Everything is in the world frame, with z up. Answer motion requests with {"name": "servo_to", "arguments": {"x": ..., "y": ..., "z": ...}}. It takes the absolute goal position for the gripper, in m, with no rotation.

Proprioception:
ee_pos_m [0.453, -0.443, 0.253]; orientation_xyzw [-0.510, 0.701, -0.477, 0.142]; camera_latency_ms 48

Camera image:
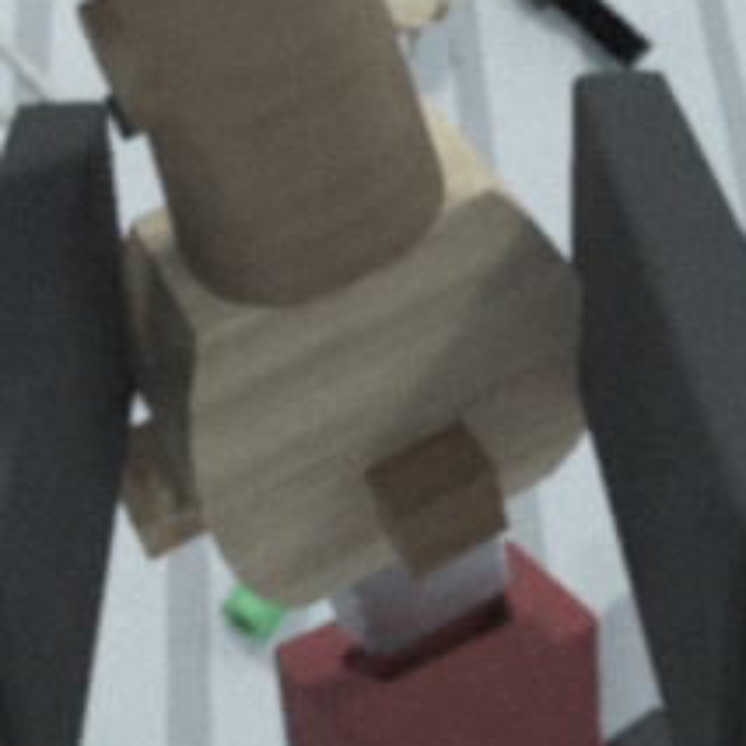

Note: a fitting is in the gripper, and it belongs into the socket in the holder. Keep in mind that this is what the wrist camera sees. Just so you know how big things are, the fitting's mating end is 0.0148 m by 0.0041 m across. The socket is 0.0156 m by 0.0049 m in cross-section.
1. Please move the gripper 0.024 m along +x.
{"name": "servo_to", "arguments": {"x": 0.477, "y": -0.443, "z": 0.253}}
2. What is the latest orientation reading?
[-0.510, 0.701, -0.477, 0.142]
